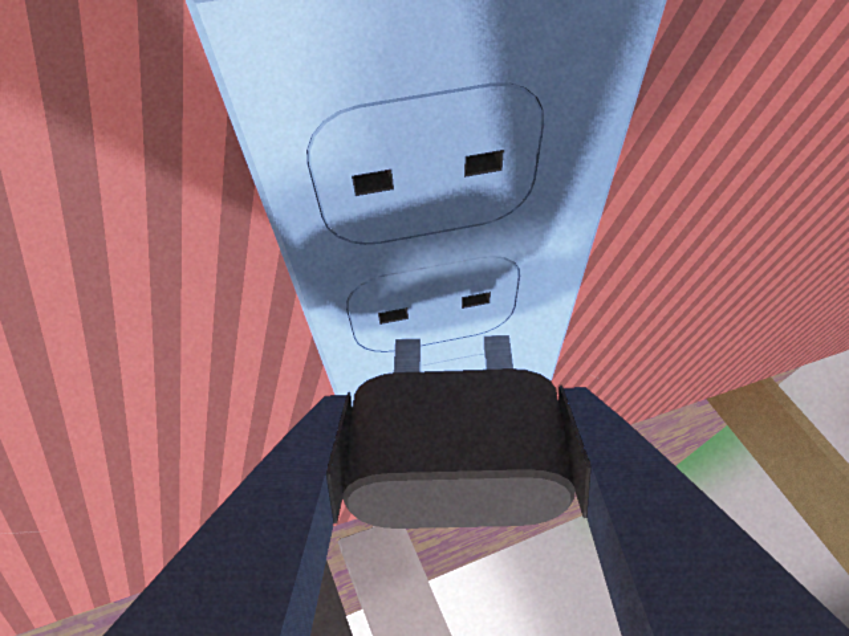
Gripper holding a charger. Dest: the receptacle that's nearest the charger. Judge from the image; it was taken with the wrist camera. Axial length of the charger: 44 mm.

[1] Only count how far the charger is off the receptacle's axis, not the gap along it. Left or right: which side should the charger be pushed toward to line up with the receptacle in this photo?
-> left

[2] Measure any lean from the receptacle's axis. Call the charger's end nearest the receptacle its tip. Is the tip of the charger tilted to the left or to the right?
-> The tip is tilted to the right.

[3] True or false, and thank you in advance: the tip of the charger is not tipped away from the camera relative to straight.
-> False
